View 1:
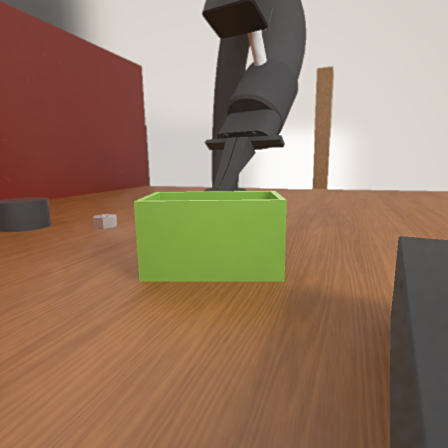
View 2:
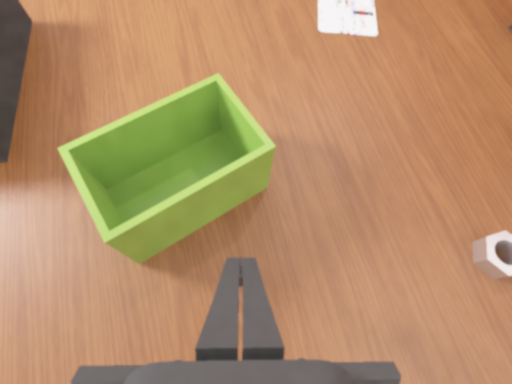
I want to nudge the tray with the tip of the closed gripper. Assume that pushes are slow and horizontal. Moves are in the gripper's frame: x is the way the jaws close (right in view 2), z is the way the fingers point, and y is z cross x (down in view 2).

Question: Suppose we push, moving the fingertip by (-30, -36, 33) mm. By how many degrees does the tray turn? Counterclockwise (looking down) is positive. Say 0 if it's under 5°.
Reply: 0

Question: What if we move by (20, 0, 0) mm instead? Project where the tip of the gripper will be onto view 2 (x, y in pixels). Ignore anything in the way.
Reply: (281, 260)

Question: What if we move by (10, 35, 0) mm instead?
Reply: (258, 317)
